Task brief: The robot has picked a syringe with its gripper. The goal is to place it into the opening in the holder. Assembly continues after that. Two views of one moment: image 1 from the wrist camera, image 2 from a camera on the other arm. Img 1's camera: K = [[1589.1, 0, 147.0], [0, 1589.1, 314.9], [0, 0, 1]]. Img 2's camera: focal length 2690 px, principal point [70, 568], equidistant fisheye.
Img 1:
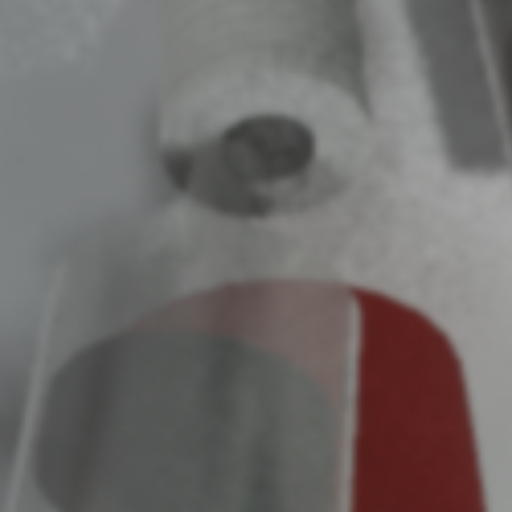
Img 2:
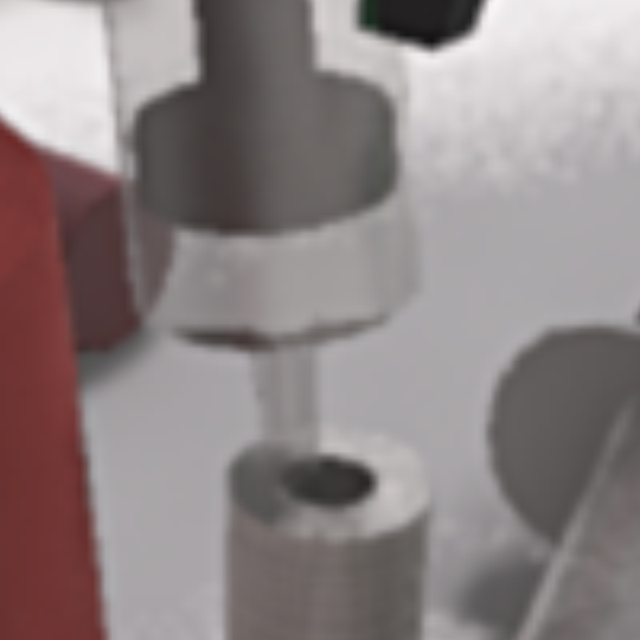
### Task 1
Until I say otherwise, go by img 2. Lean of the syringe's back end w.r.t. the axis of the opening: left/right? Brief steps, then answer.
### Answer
Leading end at [292, 464]
30 mm back along its center line: [264, 140]
If it were straight, that would be at [300, 150]
The difference has a component of 36.7 px left
At about 12.43 px/mm, that's 36.7 / 12.43 = 3.0 mm
Its back end leans asin(3.0 / 30) = 6° that way, so its leading end points right
Answer: left
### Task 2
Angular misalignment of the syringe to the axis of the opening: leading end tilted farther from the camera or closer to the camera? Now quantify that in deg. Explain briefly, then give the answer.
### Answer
If it were straight, the syringe would be seen about 57° from end-on
It's seen about 61° from end-on
Its back end leans 61 - 57 = 4° farther from the camera, so its leading end points closer to the camera
Answer: 4° closer
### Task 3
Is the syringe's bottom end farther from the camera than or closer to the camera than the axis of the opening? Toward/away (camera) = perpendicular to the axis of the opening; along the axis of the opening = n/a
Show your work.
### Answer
Img 2: leading end at [292, 464], opening at [329, 481]
Img 1: leading end at [223, 156], opening at [266, 148]
Let g be the gap along the axis, d the offset away from img 2's camera, and s the offset to the right in img 2
s ≈ -3.2 mm
In img 2 it looks 1.3 mm out along the axis: 0.84 g + 0.55 d = 1.3
In img 1 it looks 0.4 mm out along the axis: 0.73 g - 0.59 d - 0.34 s = 0.4
Solving: g = 0.4 mm, d = 1.7 mm
Answer: farther
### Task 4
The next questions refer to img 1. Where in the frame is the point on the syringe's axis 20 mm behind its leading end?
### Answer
[199, 349]
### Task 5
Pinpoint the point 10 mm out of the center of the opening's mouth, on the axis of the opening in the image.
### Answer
[272, 240]
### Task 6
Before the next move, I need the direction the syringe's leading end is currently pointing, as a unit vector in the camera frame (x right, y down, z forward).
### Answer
[0.12, -0.79, 0.60]
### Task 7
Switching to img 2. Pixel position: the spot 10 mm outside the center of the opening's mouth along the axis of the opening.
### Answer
[333, 380]
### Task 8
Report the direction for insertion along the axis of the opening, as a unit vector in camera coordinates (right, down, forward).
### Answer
[0.02, 0.82, 0.57]
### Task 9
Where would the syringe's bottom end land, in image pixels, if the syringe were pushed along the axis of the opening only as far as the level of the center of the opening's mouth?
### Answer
[292, 468]
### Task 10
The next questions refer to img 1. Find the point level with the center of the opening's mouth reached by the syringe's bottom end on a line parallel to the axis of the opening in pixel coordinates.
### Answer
[223, 152]
